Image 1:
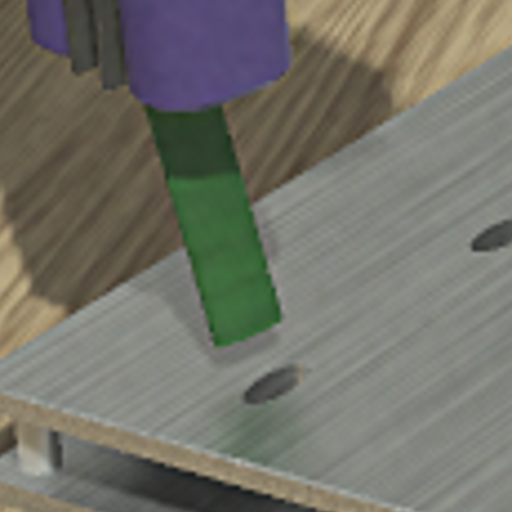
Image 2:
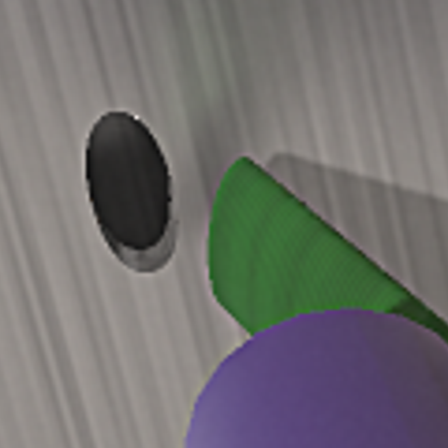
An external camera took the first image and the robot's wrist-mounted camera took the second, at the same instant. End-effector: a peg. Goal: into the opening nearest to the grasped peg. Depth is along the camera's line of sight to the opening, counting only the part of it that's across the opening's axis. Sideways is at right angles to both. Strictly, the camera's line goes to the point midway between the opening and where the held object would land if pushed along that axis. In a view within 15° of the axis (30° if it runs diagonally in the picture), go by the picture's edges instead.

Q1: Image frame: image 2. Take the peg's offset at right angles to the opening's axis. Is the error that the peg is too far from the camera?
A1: Yes
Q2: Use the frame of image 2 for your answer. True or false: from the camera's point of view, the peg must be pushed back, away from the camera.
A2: False
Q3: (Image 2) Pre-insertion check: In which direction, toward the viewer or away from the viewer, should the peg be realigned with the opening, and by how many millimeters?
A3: Toward the viewer, 2.5 mm
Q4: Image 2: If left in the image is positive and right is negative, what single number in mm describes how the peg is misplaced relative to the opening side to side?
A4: -4.9 mm
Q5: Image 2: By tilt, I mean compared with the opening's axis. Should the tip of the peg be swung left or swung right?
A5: It should be swung right.
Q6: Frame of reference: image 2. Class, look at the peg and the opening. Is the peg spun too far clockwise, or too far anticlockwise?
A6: clockwise
